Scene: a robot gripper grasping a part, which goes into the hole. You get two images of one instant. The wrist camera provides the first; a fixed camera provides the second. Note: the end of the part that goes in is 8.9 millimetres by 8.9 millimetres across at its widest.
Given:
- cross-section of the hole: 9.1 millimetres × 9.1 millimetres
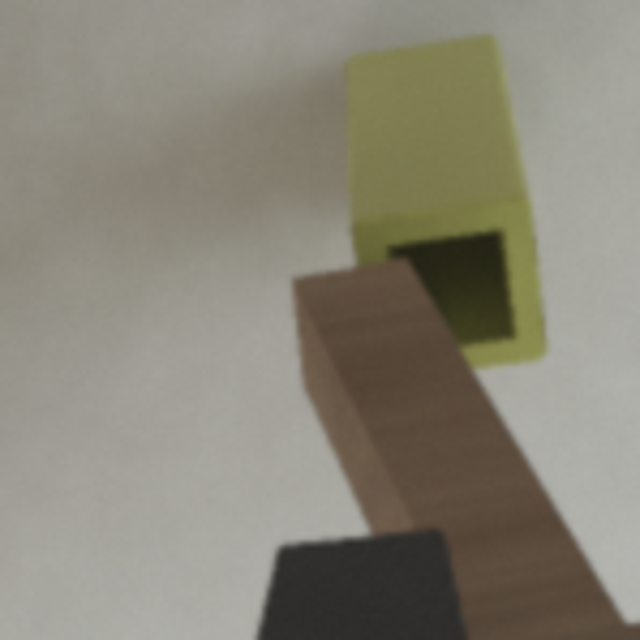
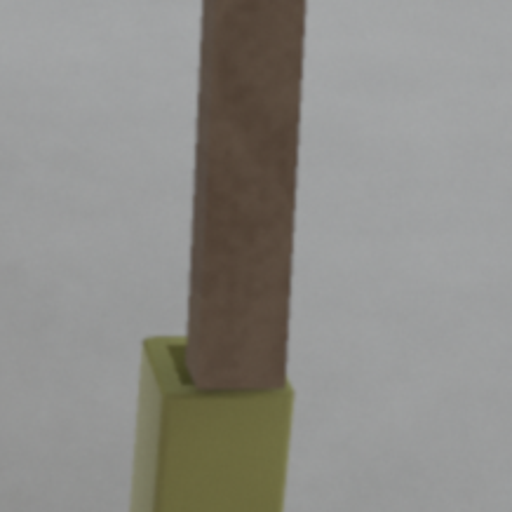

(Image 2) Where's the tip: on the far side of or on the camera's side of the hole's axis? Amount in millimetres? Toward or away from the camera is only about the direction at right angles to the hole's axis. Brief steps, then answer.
Image 2: tip at (234, 376), hole at (217, 363)
Image 1: tip at (353, 322), hole at (450, 293)
Let g be the gap along the axis, d the offset away from image 2's camera, and s the offset to the right in image 2
s ≈ 1.8 mm
In image 2 it looks -1.1 mm out along the axis: 0.9 g + 0.44 d = -1.1
In image 1 it looks -7.6 mm across the axis (right is positive): 0.98 d - 0.22 s = -7.6
Solving: g = 2.4 mm, d = -7.4 mm
Final answer: Camera's side, 7.4 mm

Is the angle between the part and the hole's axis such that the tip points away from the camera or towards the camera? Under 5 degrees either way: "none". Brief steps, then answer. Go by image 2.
If it were straight, the part would be seen about 64° from end-on
It's seen about 74° from end-on
Its rear end leans 74 - 64 = 10° away from the camera, so its tip points towards the camera
Final answer: Towards

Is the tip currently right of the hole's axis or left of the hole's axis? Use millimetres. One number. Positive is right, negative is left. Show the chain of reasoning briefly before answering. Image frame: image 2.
Tip at (234, 376), hole at (217, 363)
Gap along the axis ≈ 2.4 mm
Pushed straight in, it lands at (233, 397)
Its miss has a component of 18.1 px right
Scale that way ≈ 9.8 px/mm
Offset = 18.1 / 9.8 = 1.8 mm
Final answer: 1.8

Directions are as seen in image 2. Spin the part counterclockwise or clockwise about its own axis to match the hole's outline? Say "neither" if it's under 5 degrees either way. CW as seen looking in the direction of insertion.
neither

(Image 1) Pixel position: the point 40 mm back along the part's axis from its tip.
(484, 571)

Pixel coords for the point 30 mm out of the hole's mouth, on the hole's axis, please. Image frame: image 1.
(473, 477)

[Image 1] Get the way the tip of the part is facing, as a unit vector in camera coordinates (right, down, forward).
[-0.18, -0.54, 0.82]

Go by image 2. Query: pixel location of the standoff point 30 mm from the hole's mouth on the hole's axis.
(241, 93)

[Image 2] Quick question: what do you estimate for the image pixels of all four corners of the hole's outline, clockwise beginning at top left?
(166, 344), (252, 343), (269, 382), (182, 384)

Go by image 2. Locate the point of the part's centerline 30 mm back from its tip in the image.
(249, 82)

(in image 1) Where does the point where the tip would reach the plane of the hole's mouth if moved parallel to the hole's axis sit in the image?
(353, 309)

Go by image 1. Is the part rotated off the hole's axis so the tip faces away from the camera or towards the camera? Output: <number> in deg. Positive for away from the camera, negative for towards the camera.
0

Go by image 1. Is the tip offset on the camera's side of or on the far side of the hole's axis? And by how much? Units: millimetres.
Far side, 0.6 mm

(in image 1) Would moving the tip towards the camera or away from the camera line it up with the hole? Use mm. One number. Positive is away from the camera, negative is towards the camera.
-0.6
